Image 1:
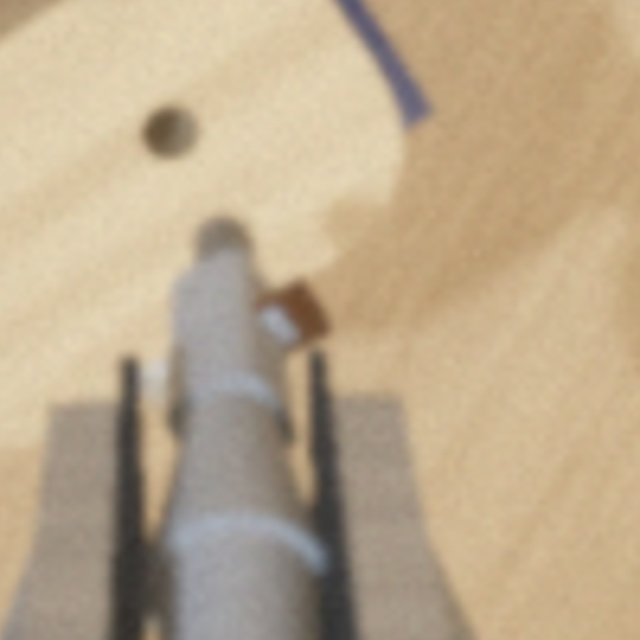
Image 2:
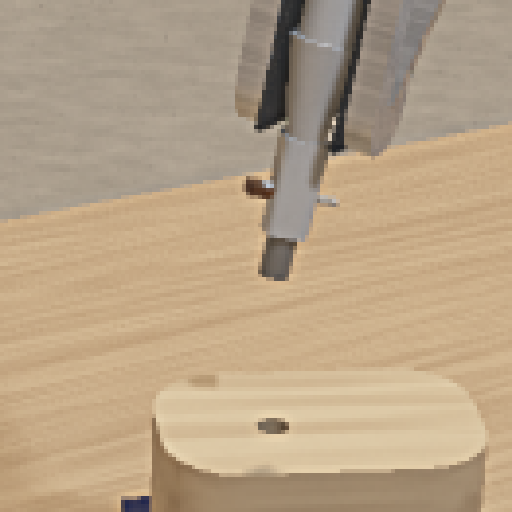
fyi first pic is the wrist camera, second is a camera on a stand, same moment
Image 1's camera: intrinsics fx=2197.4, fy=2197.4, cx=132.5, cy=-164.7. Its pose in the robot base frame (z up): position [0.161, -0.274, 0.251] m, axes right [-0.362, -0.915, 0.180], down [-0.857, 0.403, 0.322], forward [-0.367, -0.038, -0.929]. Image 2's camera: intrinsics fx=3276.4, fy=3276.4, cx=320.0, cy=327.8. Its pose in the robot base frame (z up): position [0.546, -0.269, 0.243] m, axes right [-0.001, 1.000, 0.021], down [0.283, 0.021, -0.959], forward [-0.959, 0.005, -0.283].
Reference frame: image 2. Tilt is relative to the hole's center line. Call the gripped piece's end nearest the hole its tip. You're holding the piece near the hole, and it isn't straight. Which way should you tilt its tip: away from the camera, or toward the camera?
away
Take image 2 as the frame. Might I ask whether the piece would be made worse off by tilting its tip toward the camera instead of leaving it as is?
Yes
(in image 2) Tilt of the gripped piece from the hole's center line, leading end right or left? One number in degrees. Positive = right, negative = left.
-9.8
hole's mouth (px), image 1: x=171, y=133
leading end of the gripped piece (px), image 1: x=223, y=241
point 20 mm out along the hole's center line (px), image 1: x=197, y=214
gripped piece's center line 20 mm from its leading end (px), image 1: x=230, y=409
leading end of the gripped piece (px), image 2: x=273, y=276
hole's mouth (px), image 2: x=273, y=426
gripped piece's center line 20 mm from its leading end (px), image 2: x=302, y=149
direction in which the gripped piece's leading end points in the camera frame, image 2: [-0.22, 0.93, 0.30]
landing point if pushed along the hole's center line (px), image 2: x=265, y=423
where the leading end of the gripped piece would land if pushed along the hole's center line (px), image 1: x=186, y=135
